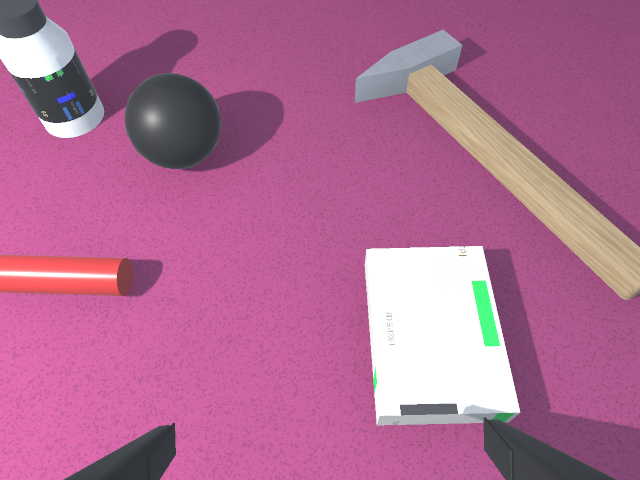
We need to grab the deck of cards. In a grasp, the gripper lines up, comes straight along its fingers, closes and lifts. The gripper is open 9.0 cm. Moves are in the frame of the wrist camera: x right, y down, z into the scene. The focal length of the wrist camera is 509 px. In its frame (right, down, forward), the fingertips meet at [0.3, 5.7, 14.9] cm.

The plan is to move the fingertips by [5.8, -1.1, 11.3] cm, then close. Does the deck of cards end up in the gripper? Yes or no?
No

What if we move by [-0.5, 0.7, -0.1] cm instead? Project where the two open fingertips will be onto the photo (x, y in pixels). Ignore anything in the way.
[156, 464] and [466, 459]

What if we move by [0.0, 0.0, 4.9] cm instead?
[211, 389] and [443, 385]
